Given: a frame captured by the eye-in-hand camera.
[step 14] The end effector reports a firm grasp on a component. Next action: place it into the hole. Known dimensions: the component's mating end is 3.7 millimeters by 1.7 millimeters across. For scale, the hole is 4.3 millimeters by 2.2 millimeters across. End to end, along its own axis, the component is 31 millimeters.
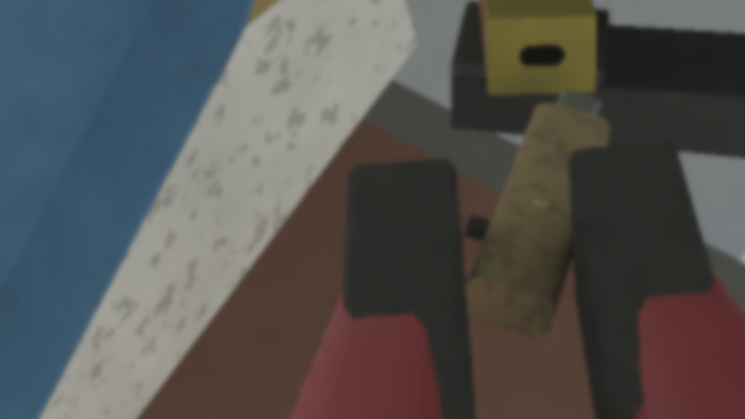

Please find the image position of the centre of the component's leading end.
[580, 100]

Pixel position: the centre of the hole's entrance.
[541, 55]

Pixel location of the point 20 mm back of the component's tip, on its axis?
[537, 224]

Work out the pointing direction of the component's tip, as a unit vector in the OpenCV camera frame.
[0.27, -0.42, 0.87]

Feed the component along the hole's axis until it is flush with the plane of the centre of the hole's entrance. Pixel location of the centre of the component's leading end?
[570, 53]

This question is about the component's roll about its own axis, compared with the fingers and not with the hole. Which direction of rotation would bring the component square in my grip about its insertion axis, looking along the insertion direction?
Counterclockwise

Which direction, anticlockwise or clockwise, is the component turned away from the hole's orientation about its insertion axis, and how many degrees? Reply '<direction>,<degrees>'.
clockwise,9

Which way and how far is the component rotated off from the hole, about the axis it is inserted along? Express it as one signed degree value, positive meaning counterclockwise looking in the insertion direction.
-9°

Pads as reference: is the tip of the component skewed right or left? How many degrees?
16° right

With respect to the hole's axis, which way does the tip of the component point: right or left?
Right
